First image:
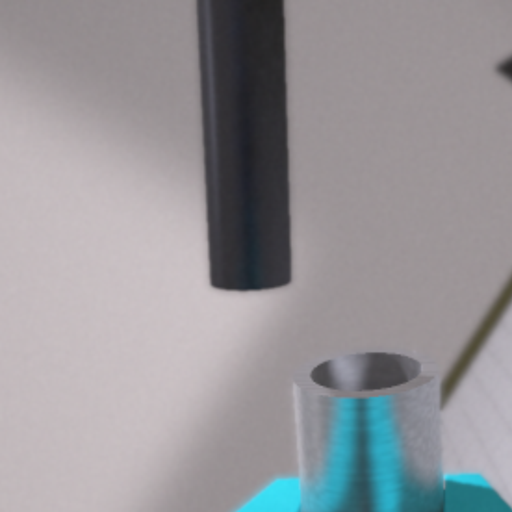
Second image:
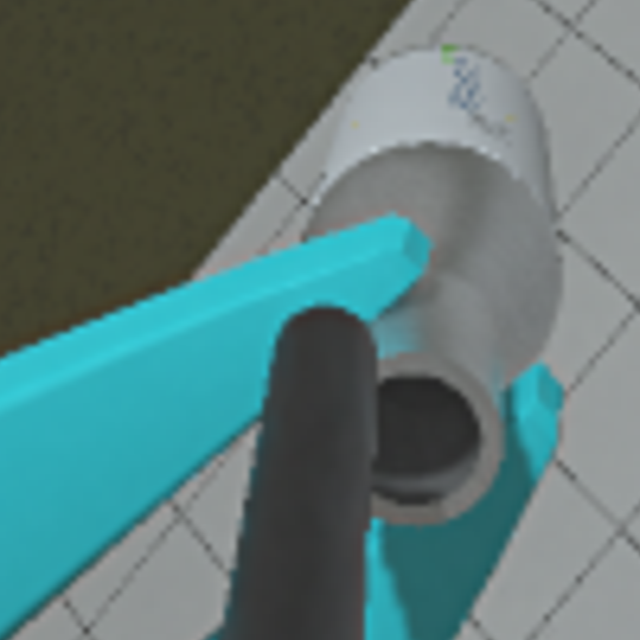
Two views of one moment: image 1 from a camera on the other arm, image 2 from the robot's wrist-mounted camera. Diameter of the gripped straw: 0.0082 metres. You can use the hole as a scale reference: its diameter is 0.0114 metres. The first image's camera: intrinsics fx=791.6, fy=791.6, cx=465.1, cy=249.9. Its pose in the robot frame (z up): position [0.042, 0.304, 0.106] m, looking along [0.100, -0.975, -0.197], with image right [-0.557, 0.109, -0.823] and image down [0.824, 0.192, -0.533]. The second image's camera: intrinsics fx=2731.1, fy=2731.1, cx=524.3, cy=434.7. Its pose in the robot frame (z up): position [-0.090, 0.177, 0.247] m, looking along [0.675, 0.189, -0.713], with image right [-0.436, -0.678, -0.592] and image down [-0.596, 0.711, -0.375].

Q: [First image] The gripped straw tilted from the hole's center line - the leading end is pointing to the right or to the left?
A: left
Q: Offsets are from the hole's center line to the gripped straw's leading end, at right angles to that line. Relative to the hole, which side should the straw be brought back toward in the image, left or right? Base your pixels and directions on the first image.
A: Right
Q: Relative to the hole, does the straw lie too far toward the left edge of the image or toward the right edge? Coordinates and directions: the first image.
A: It lies too far toward the left edge.
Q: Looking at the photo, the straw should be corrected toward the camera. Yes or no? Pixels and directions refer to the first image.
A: Yes
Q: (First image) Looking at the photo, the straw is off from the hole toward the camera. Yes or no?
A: No
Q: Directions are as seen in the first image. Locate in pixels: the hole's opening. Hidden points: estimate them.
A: (366, 370)
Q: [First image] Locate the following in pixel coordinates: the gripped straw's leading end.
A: (251, 281)
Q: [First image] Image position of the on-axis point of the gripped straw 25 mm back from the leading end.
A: (241, 28)
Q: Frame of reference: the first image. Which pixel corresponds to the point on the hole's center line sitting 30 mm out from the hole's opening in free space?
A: (352, 70)
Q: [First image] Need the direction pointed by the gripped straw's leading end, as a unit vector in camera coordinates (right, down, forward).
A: [-0.01, 0.98, 0.19]
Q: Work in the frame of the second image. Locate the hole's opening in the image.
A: (413, 440)
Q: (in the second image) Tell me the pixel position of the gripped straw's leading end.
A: (325, 355)
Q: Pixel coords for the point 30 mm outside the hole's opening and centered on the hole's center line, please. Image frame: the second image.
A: (401, 552)
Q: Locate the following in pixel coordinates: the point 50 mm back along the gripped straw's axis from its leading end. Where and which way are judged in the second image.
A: (300, 572)
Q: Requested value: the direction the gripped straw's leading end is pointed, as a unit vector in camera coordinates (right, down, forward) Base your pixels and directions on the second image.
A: [-0.04, -0.29, 0.96]
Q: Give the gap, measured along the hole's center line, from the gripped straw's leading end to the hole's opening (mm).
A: 9.3 mm
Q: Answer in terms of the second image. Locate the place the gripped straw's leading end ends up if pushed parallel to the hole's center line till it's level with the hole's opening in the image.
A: (331, 327)
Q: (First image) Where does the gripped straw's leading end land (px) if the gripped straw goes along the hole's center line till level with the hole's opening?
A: (258, 368)
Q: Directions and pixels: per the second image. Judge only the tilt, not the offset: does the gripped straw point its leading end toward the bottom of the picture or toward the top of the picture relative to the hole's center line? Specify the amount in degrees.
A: up, 1°
